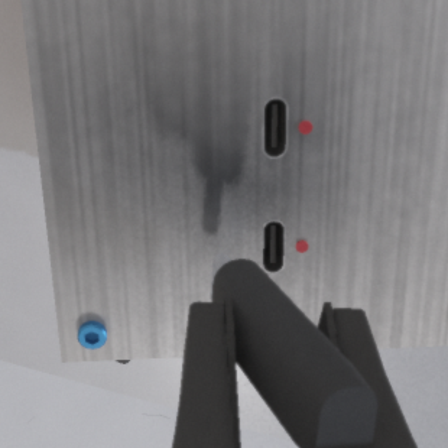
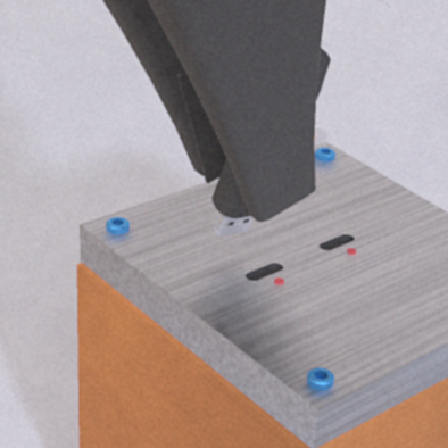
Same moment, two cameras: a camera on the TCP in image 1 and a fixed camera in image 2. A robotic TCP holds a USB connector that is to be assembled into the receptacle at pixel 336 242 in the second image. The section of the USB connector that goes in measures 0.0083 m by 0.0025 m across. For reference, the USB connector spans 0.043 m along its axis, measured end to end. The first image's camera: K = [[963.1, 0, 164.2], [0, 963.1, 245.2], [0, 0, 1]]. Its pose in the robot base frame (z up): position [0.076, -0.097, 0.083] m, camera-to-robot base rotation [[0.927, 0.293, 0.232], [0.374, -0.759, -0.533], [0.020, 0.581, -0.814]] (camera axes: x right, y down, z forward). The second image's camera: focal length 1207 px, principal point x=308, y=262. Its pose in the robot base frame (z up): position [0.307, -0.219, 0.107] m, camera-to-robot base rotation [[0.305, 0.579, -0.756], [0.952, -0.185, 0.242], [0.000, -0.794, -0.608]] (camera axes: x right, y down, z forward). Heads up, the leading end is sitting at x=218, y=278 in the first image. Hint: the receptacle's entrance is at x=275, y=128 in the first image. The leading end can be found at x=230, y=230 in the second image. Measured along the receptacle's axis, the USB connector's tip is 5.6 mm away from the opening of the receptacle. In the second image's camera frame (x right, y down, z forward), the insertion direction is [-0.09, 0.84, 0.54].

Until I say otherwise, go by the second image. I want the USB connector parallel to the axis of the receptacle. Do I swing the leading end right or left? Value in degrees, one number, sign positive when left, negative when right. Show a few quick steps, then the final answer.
Leading end at x=230, y=230
10 mm back along its center line: x=245, y=192
If it were straight, that would be at x=233, y=186
The difference has a component of 12.9 px right
At about 5.21 px/mm, that's 12.9 / 5.21 = 2.5 mm
Its tail end leans asin(2.5 / 10) = 14° that way, so its leading end points left
Final answer: -14
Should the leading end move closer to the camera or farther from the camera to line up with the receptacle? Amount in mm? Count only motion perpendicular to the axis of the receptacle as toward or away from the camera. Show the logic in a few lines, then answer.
The second image: leading end at x=230, y=230, receptacle at x=336, y=242
The first image: leading end at x=218, y=278, receptacle at x=275, y=128
Let g be the gap along the axis, d the offset away from the second image's camera, and s the offset to the right in the second image
s ≈ -21.5 mm
In the second image it looks -0.2 mm out along the axis: 0.85 g + 0.52 d + 0.03 s = -0.2
In the first image it looks 18.7 mm out along the axis: 0.38 g - 0.81 d - 0.45 s = 18.7
Solving: g = 5.7 mm, d = -8.5 mm
Final answer: 8.5 mm farther
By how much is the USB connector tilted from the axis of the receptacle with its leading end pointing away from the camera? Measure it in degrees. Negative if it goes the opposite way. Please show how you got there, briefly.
Leading end at x=230, y=230
10 mm back along its center line: x=245, y=192
If it were straight, that would be at x=233, y=186
The difference has a component of 3.6 px closer to the camera
At about 2.56 px/mm, that's 3.6 / 2.56 = 1.4 mm
Its tail end leans asin(1.4 / 10) = 8° that way, so its leading end points farther from the camera
Final answer: 8
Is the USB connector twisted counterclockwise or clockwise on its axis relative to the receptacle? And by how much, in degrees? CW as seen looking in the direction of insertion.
6 degrees clockwise
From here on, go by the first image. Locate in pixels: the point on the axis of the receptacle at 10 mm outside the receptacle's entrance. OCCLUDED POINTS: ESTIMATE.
x=283, y=155
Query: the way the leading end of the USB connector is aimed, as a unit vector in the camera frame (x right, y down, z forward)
[-0.28, -0.37, 0.88]
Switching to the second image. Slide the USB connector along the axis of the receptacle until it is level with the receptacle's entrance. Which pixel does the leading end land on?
x=229, y=254
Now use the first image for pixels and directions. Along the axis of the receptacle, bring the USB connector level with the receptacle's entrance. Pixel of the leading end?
x=216, y=259
